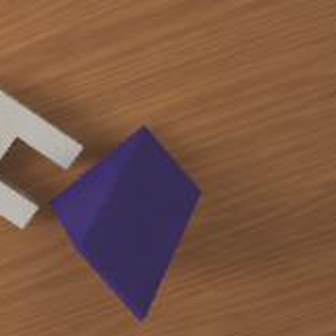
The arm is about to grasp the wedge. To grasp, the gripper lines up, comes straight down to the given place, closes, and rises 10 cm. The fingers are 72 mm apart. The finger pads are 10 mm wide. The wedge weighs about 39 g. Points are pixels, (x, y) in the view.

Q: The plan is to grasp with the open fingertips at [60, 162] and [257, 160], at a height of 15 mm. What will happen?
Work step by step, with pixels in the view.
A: Way in: clear.
The fingers overlap it by 11 mm from their tips.
They meet a corner or a slope.
That's too steep for friction to hold.
Answer: It slips out as the fingers close.
